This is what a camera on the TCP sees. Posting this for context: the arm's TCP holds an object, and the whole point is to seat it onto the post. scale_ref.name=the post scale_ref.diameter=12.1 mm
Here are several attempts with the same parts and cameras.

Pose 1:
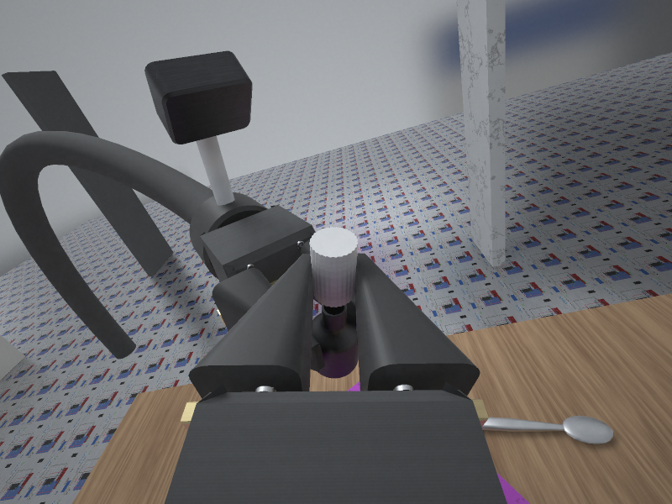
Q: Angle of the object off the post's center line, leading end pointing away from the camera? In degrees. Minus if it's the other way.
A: 0
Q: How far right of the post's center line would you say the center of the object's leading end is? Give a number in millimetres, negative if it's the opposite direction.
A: 0
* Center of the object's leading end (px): [334, 290]
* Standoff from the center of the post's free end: 11 mm

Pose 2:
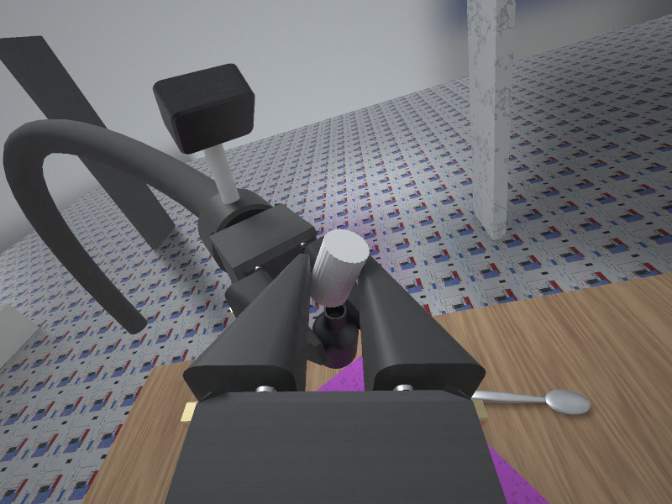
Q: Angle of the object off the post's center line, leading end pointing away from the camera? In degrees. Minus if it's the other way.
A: -2
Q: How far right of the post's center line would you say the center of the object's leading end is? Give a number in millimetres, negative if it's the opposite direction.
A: -3
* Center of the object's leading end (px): [327, 290]
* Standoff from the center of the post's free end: 27 mm

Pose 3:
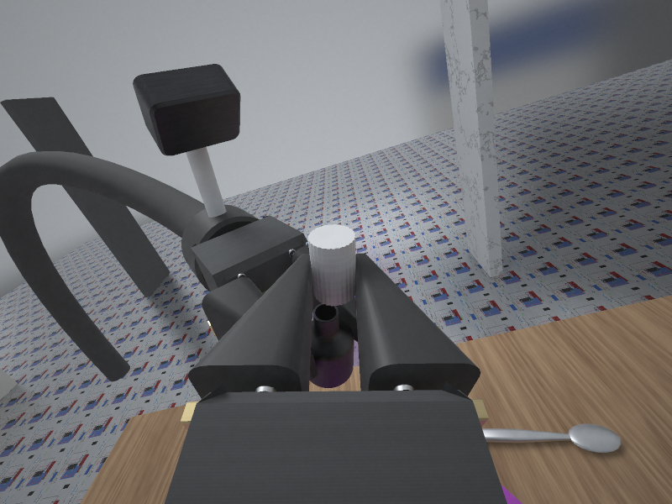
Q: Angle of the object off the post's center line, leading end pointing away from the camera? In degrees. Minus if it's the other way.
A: -4
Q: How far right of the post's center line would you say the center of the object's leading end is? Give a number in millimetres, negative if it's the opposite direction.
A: +5
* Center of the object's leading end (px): [335, 291]
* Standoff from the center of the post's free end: 11 mm

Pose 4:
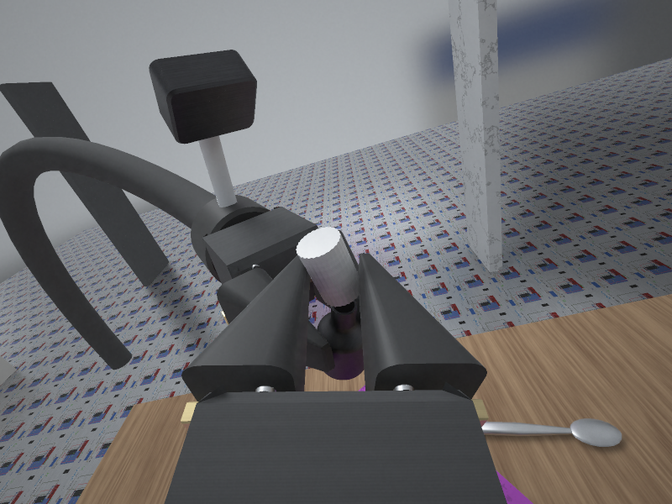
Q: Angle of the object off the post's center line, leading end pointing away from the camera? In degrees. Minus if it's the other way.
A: 0
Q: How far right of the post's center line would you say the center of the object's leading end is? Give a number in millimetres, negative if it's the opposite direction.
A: -1
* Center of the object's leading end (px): [342, 290]
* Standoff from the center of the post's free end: 8 mm
